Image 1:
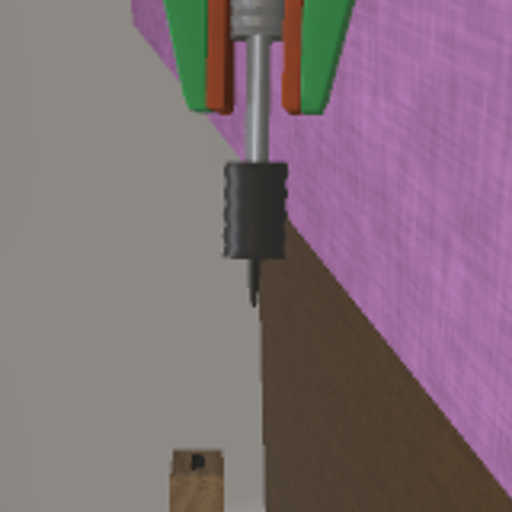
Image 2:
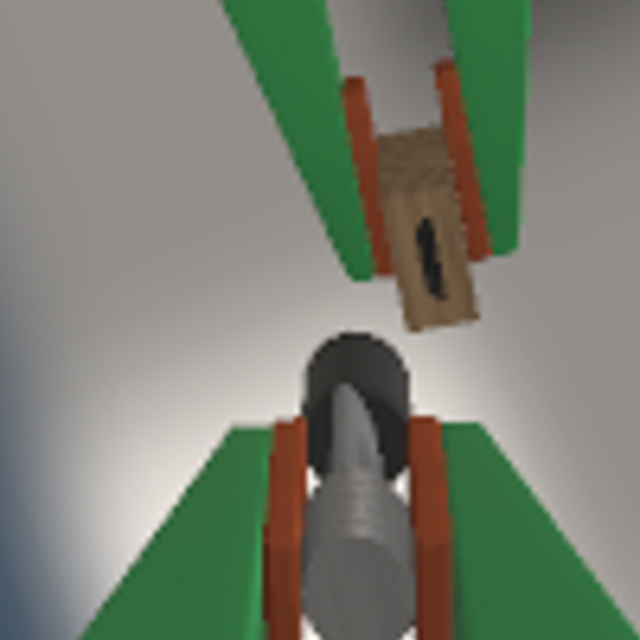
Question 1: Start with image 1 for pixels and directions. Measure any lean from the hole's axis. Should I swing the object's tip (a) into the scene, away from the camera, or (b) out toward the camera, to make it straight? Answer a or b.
b
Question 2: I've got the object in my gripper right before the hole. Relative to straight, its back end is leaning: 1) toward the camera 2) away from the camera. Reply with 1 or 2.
1
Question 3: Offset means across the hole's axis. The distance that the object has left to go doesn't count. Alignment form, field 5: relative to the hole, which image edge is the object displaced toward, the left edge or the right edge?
Right edge
